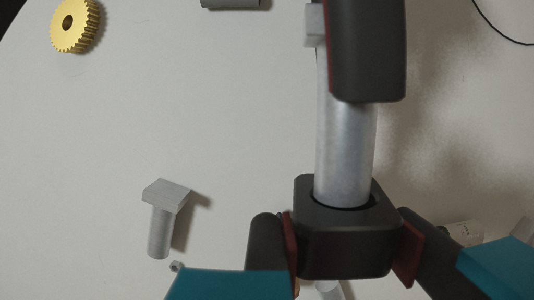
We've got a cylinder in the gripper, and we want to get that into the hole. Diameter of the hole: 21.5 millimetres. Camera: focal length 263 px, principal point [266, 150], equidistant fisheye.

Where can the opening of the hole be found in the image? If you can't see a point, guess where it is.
[344, 194]
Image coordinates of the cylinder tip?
[341, 194]
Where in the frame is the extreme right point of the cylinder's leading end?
[368, 196]
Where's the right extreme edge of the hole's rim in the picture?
[376, 196]
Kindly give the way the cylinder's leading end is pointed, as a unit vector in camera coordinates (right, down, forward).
[0.02, 0.96, 0.27]
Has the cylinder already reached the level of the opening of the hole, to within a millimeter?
Yes
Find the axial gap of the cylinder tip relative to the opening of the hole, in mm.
0.2 mm
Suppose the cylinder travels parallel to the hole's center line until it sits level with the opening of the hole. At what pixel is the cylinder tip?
[341, 194]
